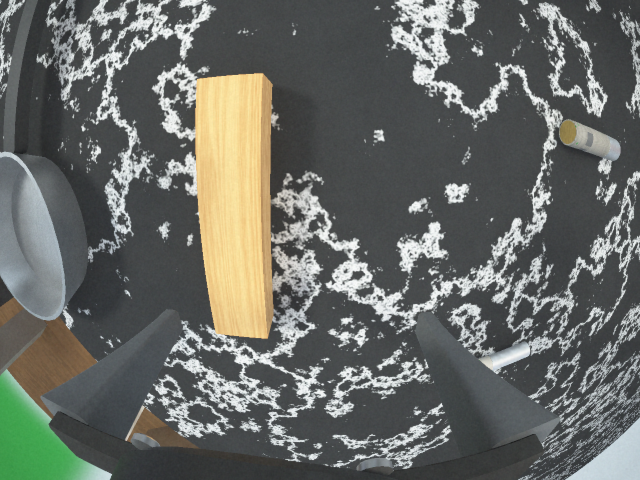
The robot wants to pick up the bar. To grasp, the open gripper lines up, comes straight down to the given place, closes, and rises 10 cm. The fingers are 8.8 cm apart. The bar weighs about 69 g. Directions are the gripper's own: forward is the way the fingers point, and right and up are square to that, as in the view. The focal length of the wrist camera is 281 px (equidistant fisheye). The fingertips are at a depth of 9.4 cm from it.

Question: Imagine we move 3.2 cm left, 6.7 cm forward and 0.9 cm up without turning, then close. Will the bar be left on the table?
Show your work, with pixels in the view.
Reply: Open fingertips: (179, 239) and (325, 238)
Their height above the table: 0.6 cm
Way in: clear.
The fingers overlap it by 1.9 cm from their tips.
Width at the pads: 3.2 cm
Once gripped, the pads press on it head-on.
Weight: about 69 g
Center of mass: (236, 215), 1.5 cm horizontally from the middle of where it's gripped
The pads can hold that.
Answer: No

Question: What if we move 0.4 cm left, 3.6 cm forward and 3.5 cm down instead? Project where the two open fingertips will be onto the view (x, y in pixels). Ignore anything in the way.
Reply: (216, 333) and (379, 336)

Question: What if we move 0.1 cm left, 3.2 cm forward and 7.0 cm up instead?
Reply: (187, 129) and (403, 121)

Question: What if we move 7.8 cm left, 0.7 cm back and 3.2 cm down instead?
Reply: (75, 359) and (217, 392)

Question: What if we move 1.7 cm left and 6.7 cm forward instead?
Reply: (203, 253) and (352, 253)

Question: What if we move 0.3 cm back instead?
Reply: (177, 324) and (419, 327)

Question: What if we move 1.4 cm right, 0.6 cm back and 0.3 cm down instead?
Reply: (209, 338) and (456, 335)

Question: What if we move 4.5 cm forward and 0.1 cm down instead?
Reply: (217, 271) and (390, 271)
